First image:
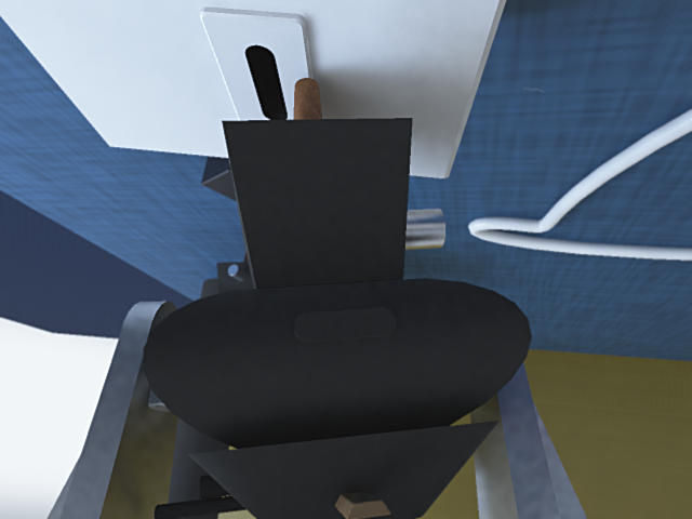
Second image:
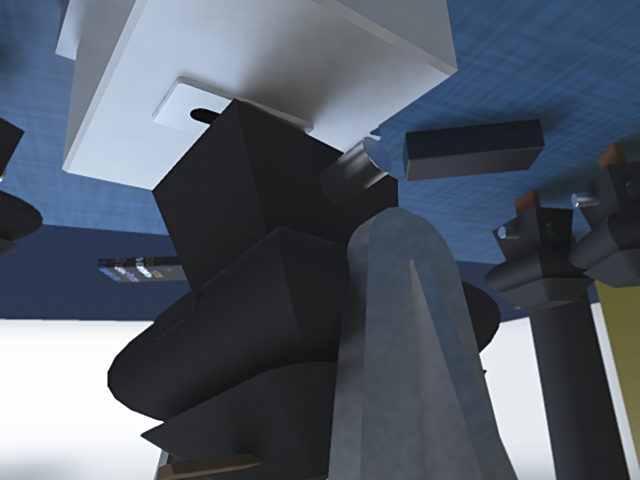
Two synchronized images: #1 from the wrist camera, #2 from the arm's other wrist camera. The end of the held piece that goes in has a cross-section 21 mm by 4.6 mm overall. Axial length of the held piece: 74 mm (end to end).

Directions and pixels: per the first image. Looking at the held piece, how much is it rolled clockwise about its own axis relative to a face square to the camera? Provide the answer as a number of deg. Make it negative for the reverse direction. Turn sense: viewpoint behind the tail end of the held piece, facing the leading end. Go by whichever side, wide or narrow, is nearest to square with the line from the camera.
+6
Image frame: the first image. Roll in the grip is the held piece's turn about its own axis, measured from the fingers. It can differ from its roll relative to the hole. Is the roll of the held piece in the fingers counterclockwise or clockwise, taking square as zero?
Clockwise
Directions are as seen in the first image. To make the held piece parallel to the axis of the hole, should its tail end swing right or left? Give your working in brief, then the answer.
Leading end at (304, 111)
50 mm back along its center line: (327, 360)
If it were straight, that would be at (259, 359)
The difference has a component of 65.2 px right
At about 5.9 px/mm, that's 65.2 / 5.9 = 11.1 mm
Its tail end leans asin(11.1 / 50) = 13° that way, so its leading end points left
Final answer: Left
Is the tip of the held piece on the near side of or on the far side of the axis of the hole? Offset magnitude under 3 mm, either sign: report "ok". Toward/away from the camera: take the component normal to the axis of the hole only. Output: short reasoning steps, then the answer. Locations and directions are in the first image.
The first image: leading end at (304, 111), hole at (268, 87)
The second image: leading end at (270, 122), hole at (235, 125)
Let g be the gap along the axis, d the offset away from the first image's camera, and s the offset to the right in the first image
s ≈ 7.8 mm
In the first image it looks 2.6 mm out along the axis: 0.8 g + 0.6 d - 0.03 s = 2.6
In the second image it looks 7.9 mm across the axis (right is positive): 0.75 d + 0.66 s = 7.9
Solving: g = 0.8 mm, d = 3.7 mm
Final answer: Far side
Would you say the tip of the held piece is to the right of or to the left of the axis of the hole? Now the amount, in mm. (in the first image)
7.8 mm right
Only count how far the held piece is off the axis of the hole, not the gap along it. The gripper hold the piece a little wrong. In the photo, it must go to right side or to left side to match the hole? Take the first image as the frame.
Left side
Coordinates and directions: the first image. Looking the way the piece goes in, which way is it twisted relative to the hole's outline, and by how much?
Clockwise, 8°
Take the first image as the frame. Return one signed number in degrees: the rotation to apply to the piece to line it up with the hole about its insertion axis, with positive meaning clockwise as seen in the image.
-8
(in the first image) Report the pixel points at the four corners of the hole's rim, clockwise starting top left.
(242, 44), (272, 47), (289, 122), (264, 120)
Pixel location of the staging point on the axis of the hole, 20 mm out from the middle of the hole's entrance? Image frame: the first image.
(248, 178)
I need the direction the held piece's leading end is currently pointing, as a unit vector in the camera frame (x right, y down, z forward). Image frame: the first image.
[-0.10, -0.94, 0.32]
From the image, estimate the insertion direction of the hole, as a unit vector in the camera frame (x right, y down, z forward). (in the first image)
[0.12, -0.94, 0.33]
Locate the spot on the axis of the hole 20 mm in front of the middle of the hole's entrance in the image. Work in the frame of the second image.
(235, 205)
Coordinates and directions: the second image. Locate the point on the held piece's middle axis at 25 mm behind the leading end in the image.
(288, 213)
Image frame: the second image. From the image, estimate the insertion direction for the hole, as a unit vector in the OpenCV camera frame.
[-0.05, -0.95, 0.30]
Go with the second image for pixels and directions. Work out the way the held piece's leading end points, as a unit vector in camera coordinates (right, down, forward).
[-0.19, -0.87, 0.46]
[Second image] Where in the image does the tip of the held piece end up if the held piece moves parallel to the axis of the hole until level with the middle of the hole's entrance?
(270, 119)
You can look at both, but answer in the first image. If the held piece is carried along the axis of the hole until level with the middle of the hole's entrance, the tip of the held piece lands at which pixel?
(305, 108)
